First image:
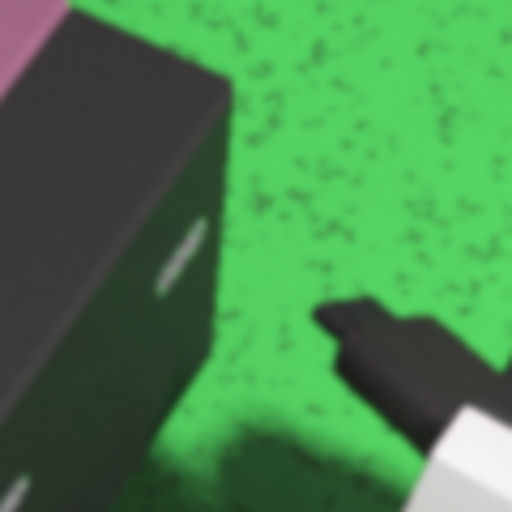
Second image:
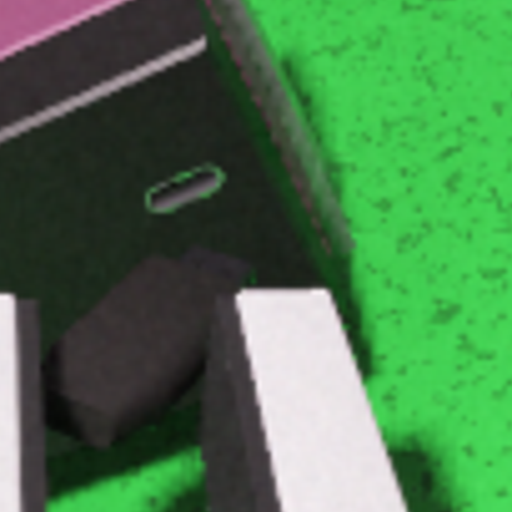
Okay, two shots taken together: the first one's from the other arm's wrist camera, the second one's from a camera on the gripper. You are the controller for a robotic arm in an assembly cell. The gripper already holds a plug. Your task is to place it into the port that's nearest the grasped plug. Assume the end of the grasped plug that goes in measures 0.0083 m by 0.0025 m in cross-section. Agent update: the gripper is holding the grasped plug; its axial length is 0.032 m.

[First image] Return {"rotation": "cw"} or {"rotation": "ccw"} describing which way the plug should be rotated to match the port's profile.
{"rotation": "ccw"}
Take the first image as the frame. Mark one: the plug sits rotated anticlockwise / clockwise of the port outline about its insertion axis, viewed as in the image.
clockwise
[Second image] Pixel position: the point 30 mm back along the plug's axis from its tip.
(82, 408)
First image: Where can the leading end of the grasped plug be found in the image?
(341, 307)
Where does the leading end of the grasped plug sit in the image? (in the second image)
(222, 263)
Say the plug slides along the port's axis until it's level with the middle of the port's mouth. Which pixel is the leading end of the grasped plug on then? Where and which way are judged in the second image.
(206, 179)
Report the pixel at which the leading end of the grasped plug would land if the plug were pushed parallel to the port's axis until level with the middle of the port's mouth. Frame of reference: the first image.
(195, 236)
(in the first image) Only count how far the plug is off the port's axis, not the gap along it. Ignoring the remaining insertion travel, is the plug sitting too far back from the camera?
Yes.
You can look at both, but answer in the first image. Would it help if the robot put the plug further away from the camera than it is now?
No
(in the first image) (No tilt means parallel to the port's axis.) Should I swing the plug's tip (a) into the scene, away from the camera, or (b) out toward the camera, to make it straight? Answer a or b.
b
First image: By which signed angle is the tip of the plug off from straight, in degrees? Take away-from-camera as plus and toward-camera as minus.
+30°
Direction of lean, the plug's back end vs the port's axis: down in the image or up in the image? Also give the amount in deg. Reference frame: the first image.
Down, 12°
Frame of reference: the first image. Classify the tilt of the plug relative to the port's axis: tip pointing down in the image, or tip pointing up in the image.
Up
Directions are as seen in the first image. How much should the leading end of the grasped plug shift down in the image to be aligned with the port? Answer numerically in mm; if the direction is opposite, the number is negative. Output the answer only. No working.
+2
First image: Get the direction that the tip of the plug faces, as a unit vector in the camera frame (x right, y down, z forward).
[-0.50, -0.56, 0.66]
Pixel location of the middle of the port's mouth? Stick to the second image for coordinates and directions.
(184, 189)
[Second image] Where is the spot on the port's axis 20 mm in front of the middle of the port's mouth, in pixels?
(201, 293)
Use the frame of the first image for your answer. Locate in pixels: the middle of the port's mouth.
(181, 257)
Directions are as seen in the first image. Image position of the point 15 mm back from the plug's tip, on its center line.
(432, 388)
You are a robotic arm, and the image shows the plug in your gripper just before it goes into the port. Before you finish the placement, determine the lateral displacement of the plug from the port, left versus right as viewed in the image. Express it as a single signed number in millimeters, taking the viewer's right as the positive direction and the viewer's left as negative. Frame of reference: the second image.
+3 mm
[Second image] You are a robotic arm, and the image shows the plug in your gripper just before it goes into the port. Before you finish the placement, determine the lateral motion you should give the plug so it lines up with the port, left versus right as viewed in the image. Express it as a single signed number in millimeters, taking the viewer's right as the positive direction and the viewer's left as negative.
-3 mm
